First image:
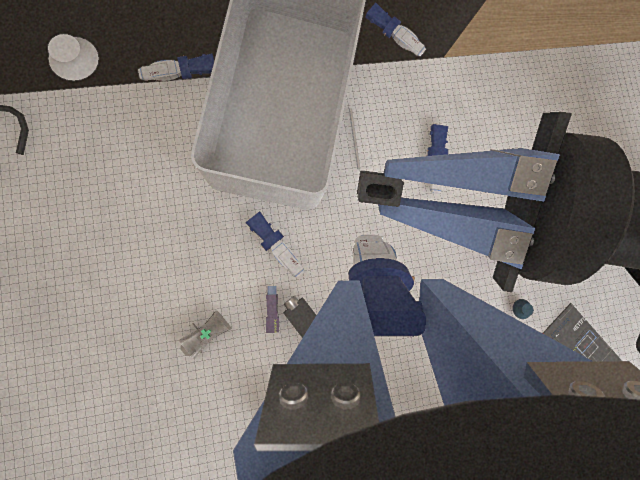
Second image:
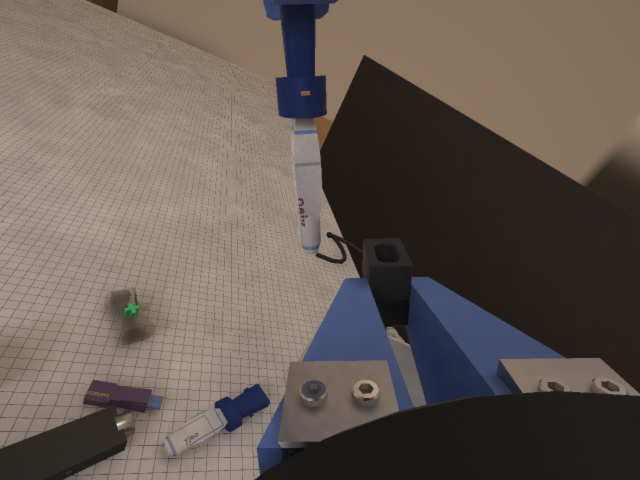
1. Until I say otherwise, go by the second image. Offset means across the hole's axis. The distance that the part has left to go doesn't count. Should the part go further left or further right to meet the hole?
right

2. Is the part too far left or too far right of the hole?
left

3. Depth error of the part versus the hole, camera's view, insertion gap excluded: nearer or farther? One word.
farther

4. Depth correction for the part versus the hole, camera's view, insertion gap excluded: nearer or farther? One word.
nearer

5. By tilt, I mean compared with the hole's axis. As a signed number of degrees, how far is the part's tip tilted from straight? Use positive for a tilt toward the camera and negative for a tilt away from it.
-2°

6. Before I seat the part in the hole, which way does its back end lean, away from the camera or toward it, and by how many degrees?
Toward the camera, by 2 degrees.

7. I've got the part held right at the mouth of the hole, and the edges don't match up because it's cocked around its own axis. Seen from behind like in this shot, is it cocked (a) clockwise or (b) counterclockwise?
b
